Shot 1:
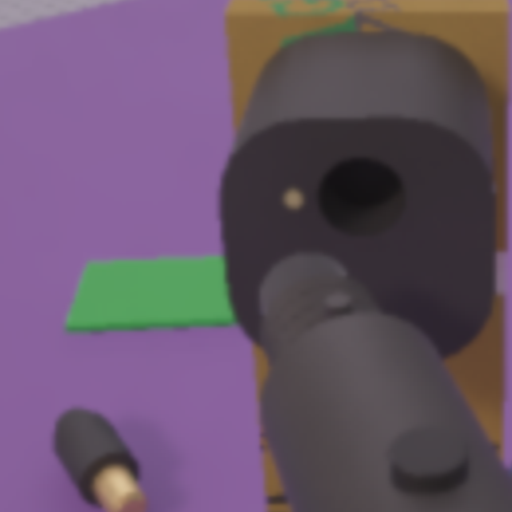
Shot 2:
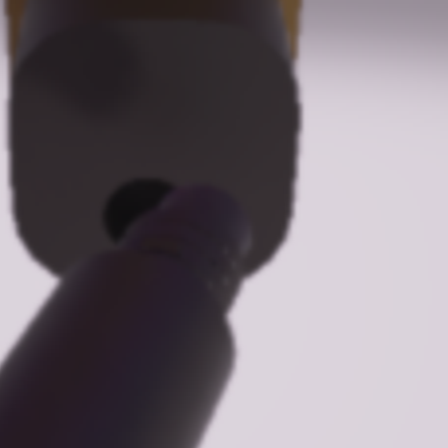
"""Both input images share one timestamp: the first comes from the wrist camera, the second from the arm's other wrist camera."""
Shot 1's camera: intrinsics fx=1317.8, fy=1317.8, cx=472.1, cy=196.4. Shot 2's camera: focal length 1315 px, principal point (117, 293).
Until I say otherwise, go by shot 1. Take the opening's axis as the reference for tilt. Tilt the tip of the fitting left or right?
Right
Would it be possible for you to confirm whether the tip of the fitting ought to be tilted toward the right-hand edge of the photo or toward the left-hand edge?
It ought to be tilted toward the right-hand edge.
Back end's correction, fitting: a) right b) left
b
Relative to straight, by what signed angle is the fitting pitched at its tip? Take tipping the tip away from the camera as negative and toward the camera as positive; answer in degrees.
-4°
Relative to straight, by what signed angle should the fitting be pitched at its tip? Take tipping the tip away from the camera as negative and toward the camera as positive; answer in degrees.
+4°
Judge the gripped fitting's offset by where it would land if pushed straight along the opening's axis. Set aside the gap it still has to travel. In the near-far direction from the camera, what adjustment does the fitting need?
Move it nearer the camera.
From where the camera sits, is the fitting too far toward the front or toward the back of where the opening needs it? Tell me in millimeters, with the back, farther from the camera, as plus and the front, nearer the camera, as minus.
+7.2 mm
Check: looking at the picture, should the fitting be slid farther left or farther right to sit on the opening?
Farther right
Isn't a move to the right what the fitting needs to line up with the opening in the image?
Yes
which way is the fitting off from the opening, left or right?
left
